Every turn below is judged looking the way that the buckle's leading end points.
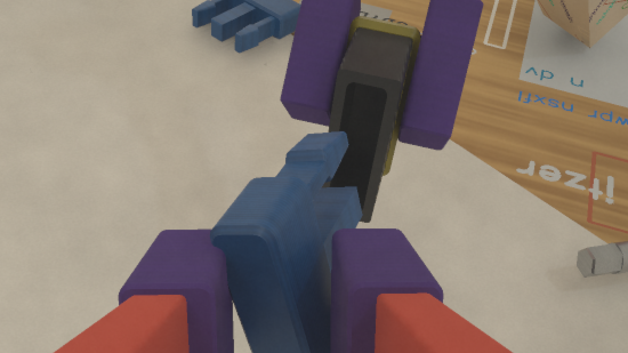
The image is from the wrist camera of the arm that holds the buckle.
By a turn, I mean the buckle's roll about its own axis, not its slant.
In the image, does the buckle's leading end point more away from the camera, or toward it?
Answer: away
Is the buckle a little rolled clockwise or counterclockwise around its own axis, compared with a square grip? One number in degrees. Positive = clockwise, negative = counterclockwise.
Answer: -15
